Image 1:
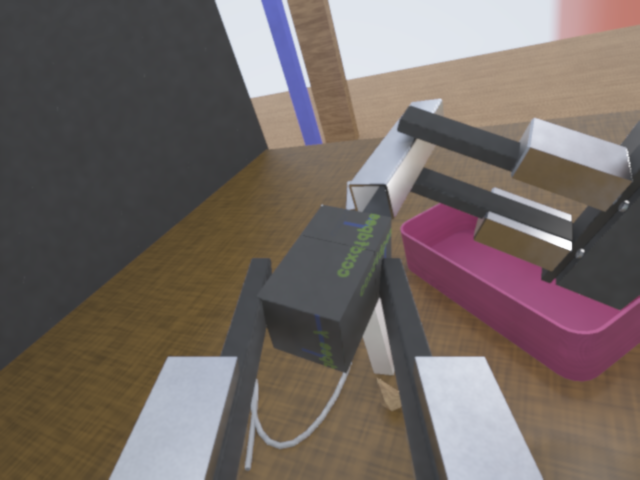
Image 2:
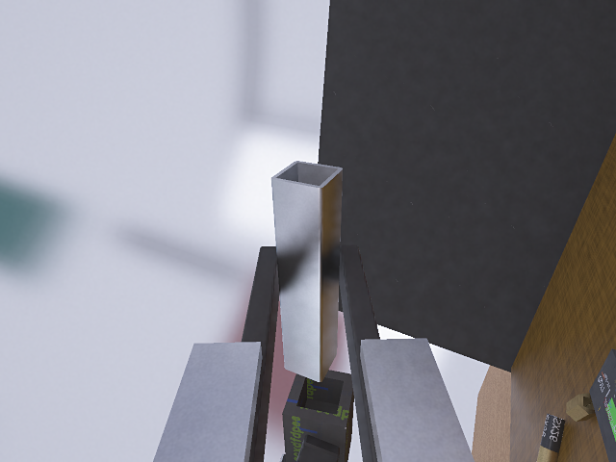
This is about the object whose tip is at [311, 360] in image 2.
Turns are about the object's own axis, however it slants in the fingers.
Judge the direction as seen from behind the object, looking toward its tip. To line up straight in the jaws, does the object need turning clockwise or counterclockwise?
Counterclockwise
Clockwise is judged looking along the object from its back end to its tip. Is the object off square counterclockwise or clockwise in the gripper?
Clockwise
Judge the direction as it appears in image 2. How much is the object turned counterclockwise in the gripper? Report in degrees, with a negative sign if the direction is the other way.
-26
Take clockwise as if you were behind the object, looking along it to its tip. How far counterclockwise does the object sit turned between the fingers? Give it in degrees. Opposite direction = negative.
-26
